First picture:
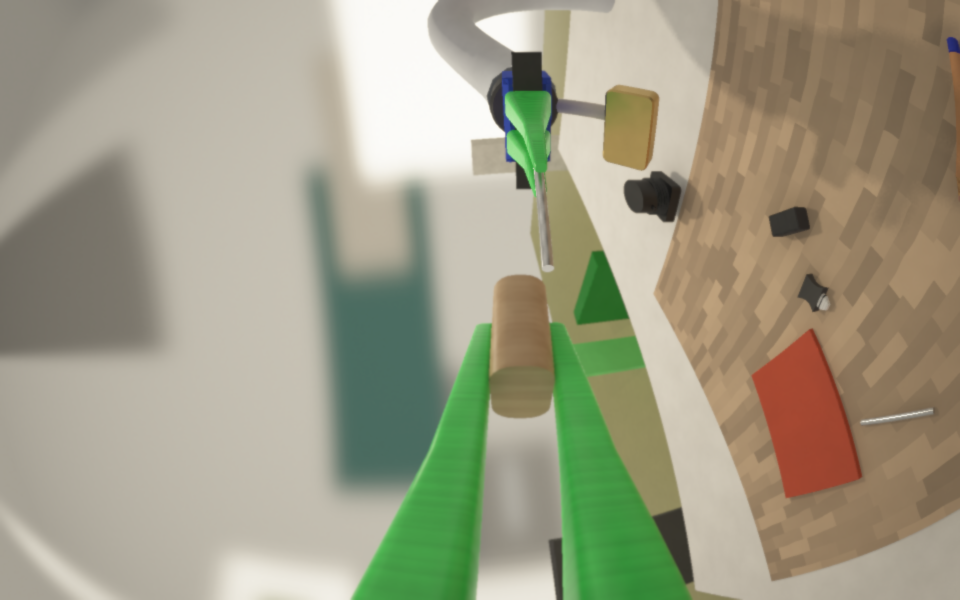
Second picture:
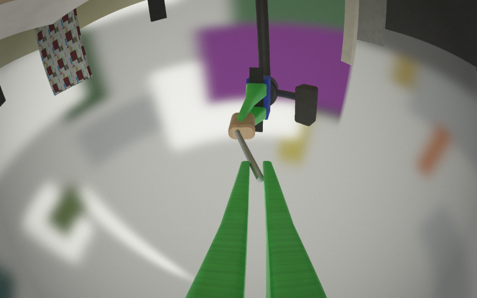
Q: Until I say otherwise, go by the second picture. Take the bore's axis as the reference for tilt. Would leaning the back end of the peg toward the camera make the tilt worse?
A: Yes
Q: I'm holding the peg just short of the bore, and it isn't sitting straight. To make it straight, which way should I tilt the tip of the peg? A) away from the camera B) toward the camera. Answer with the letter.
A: B
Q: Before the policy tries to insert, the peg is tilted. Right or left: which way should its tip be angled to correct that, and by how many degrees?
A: Right, 16 degrees
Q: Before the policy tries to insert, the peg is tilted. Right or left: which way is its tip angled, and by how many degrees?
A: Left, 16 degrees
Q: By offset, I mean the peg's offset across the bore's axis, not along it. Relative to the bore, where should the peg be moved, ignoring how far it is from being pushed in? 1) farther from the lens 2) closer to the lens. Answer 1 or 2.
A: 1
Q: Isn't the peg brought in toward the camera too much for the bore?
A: Yes
